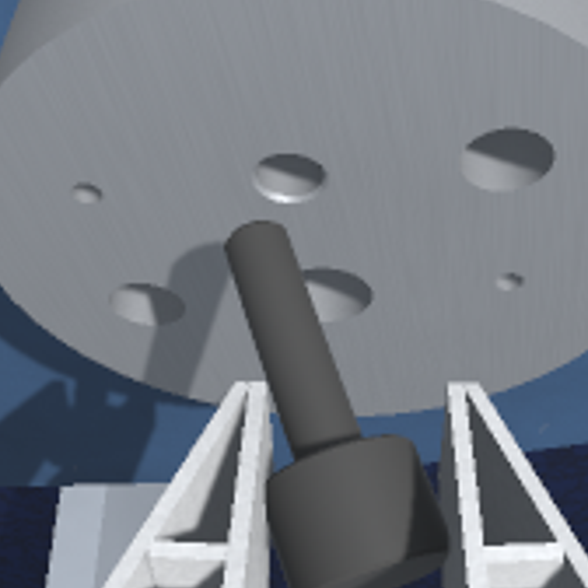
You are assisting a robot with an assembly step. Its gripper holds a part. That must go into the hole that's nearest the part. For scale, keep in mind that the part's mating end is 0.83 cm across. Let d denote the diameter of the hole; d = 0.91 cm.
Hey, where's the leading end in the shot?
(253, 235)
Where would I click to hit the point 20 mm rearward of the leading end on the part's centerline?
(301, 373)
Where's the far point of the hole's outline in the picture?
(287, 199)
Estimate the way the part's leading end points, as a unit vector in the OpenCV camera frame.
[-0.33, -0.75, 0.58]
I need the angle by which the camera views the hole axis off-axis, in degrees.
51
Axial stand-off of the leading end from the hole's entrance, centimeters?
0.99 cm
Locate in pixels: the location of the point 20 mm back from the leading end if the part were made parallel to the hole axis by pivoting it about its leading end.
(242, 373)
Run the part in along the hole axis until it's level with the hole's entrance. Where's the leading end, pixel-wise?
(258, 175)
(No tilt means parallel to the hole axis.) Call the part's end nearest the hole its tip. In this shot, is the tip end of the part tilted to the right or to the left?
It's tilted to the left.
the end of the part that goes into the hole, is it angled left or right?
left
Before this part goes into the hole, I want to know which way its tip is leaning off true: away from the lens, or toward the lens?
Toward the lens
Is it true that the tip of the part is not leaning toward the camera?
No
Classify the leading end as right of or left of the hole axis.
left
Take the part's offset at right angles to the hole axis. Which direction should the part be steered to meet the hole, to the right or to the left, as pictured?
It should be steered to the right.
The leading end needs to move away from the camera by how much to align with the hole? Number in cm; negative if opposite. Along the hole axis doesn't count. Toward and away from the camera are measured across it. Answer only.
+0.02
